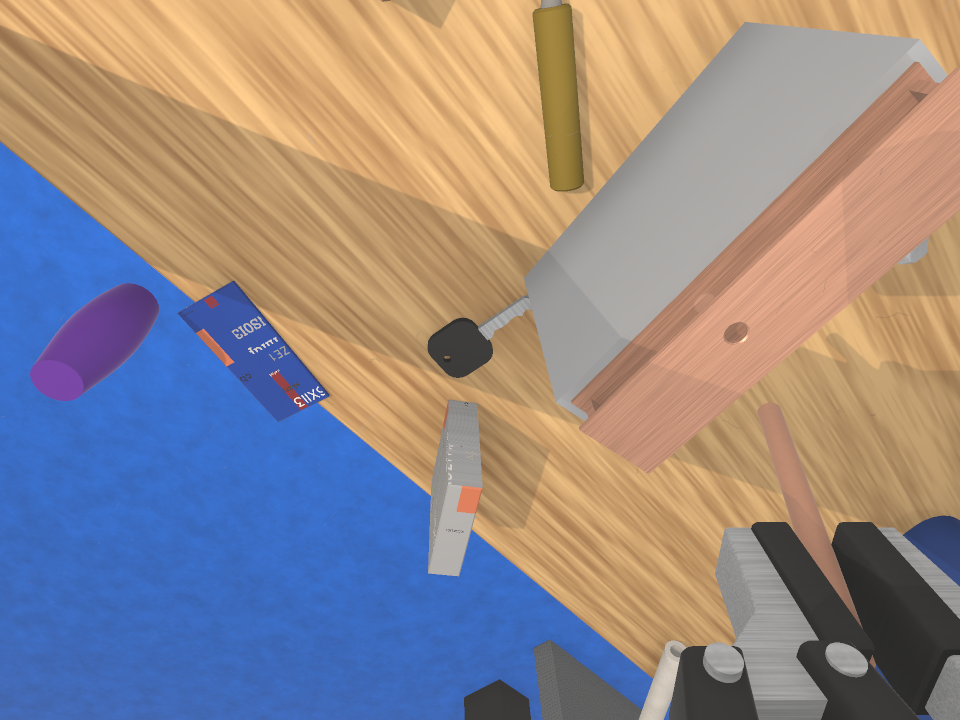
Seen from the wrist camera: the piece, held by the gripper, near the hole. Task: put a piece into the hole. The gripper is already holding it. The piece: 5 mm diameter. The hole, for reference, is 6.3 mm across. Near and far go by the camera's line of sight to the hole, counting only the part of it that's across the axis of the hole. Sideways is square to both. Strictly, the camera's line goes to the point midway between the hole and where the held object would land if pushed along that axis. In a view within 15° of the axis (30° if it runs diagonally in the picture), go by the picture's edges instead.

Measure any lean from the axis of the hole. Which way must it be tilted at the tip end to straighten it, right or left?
left

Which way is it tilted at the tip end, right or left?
right

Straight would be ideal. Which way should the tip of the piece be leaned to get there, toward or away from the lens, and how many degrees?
Toward the lens, 10°

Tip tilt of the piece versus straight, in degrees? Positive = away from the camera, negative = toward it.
+10°

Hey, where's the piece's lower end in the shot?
[769, 411]

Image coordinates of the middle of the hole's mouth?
[736, 333]

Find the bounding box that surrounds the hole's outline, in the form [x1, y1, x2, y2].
[725, 323, 748, 343]

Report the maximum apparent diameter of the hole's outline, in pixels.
25 px

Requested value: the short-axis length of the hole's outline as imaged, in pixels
18 px

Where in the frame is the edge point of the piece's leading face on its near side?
[763, 404]

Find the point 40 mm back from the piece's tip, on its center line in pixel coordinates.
[815, 546]

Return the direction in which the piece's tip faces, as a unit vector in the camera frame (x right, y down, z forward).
[0.21, -0.51, 0.84]

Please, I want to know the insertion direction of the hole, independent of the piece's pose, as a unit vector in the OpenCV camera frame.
[-0.04, -0.52, 0.85]

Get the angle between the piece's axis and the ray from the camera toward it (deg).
37°

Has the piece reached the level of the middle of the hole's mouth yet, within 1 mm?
No

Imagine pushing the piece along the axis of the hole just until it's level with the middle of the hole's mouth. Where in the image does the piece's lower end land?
[715, 340]

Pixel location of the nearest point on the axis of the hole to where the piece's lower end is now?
[795, 403]
